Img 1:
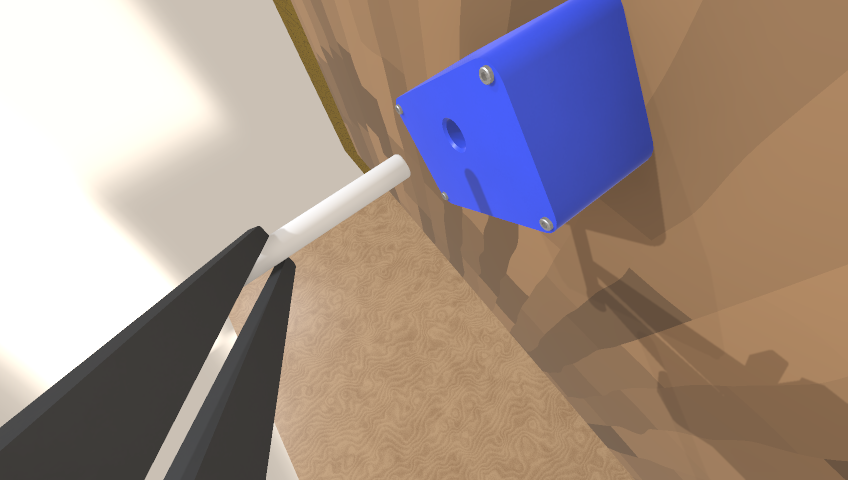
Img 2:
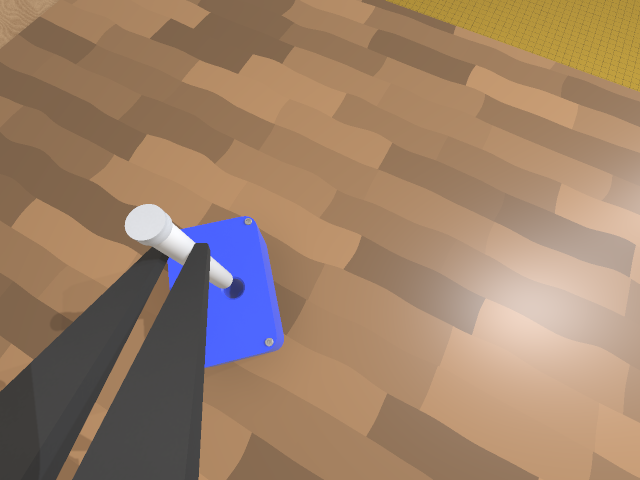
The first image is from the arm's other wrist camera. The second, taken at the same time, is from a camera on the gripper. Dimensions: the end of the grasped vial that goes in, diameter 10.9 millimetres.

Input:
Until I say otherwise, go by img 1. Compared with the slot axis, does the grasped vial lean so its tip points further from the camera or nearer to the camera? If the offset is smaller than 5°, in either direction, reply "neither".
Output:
neither

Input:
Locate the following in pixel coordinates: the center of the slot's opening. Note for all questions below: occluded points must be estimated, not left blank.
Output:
(453, 135)

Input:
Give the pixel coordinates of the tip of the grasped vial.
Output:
(403, 164)

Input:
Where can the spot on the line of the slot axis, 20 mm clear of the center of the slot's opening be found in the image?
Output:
(416, 159)

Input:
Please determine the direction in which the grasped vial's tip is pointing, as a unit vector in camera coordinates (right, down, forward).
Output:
[0.80, -0.57, 0.17]

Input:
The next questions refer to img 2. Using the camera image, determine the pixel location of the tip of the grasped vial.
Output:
(224, 280)

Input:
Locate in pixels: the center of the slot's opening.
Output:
(233, 288)

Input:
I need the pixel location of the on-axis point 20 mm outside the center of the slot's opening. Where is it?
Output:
(224, 282)

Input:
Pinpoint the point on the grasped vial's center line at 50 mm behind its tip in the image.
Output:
(193, 257)

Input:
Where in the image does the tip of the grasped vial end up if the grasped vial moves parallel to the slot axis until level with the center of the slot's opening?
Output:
(234, 288)

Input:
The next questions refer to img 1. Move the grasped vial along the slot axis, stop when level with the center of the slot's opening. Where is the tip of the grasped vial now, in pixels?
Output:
(452, 133)

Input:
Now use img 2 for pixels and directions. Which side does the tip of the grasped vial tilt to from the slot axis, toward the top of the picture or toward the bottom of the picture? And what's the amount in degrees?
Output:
0°
